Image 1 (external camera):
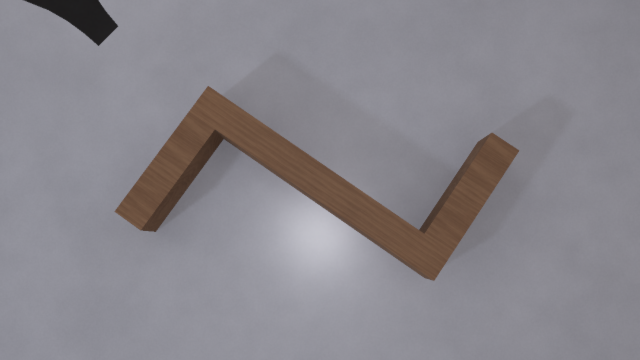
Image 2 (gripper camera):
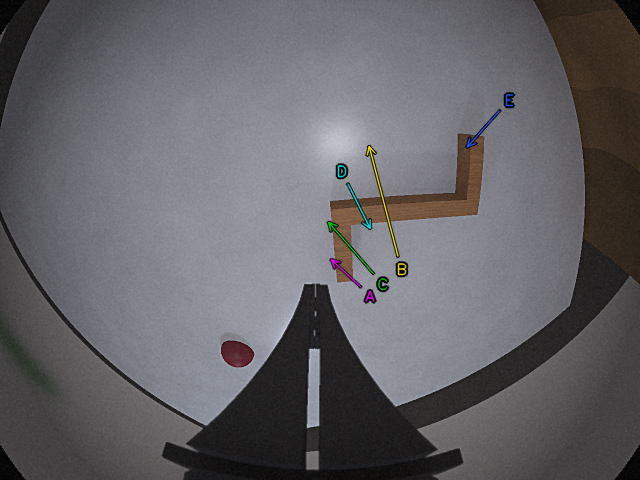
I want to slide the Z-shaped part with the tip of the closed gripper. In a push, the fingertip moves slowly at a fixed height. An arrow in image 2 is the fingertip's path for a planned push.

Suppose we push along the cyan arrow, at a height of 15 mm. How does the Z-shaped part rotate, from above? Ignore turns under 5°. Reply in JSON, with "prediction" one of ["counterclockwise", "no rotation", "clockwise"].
{"prediction": "counterclockwise"}
